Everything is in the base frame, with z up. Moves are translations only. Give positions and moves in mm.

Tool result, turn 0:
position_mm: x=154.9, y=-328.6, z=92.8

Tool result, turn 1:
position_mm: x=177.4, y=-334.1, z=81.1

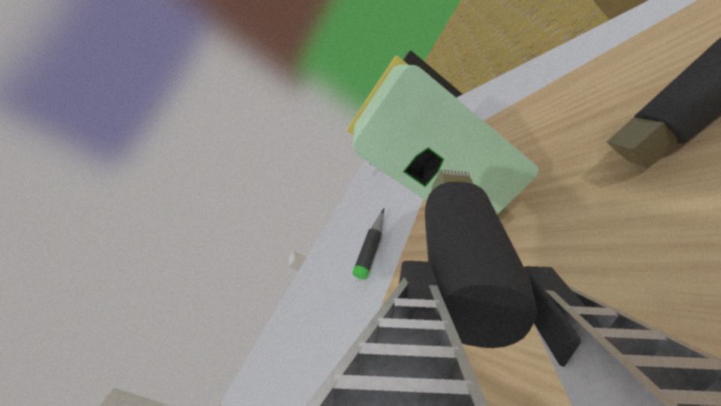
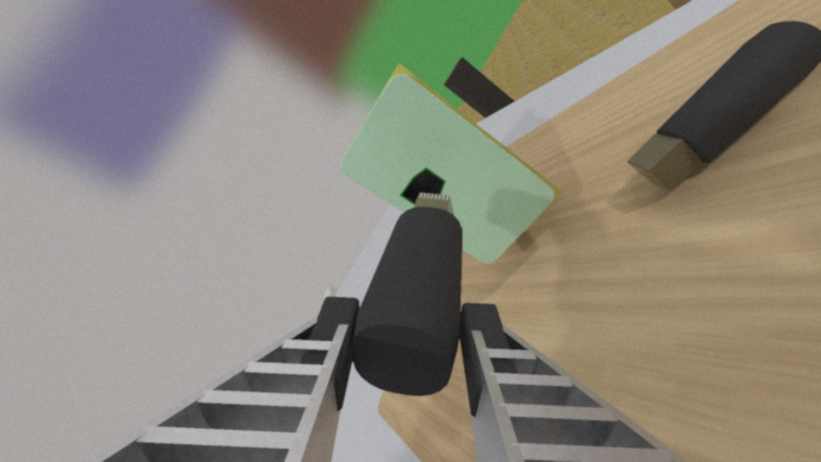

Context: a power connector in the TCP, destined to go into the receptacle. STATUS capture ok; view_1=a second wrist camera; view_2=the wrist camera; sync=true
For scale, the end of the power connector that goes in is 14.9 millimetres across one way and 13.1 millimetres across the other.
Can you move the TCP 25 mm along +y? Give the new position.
x=177.4, y=-309.1, z=81.1
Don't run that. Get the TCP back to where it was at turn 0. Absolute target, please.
x=154.9, y=-328.6, z=92.8
